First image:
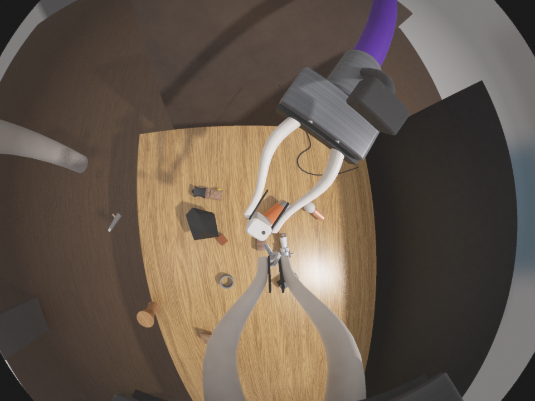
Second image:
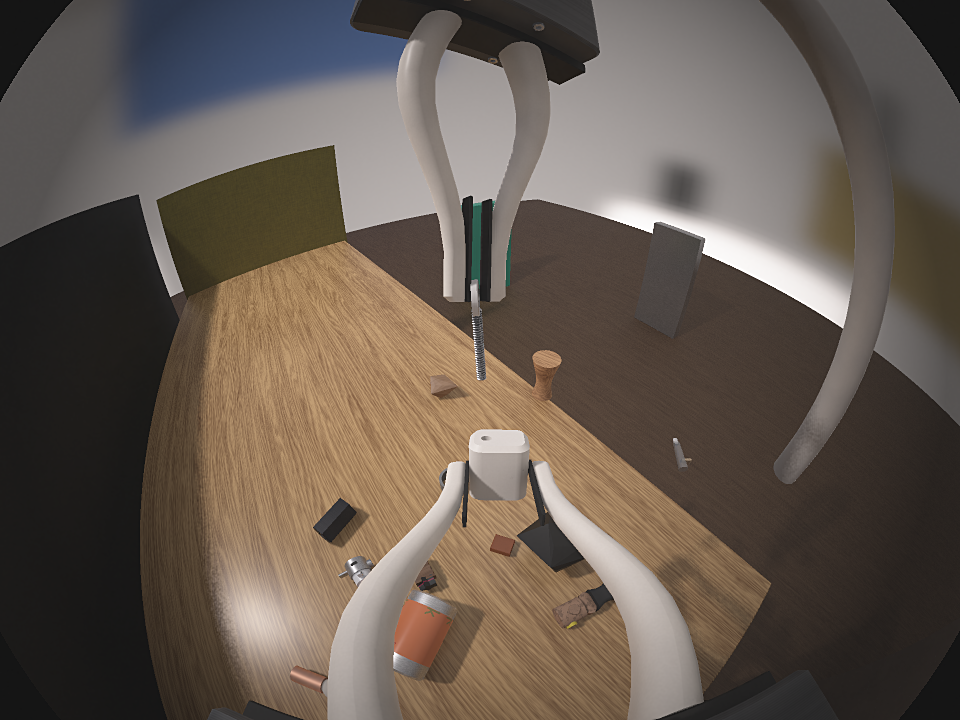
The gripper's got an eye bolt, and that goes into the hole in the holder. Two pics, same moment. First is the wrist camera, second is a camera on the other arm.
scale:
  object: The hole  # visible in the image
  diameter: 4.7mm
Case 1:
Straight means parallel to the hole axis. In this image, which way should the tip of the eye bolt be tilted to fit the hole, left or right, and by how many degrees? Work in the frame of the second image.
Left, 4 degrees
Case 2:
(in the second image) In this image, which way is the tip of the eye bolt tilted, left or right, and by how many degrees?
Right, 4 degrees
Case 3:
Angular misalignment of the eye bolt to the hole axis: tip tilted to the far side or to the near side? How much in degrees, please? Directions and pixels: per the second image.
far side, 12°
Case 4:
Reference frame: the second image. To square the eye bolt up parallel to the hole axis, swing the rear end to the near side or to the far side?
far side
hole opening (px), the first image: (263, 232)
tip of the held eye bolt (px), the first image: (265, 245)
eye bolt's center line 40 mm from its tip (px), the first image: (276, 262)
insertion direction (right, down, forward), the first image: [-0.03, -0.27, 0.96]
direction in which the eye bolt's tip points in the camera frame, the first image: [-0.20, -0.13, 0.97]
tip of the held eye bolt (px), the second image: (481, 378)
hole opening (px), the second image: (486, 438)
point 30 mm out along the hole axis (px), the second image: (486, 371)
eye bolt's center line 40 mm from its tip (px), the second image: (474, 281)
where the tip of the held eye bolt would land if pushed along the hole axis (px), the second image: (481, 438)
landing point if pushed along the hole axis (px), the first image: (265, 233)
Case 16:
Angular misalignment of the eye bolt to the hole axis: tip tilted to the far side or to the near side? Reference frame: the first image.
far side
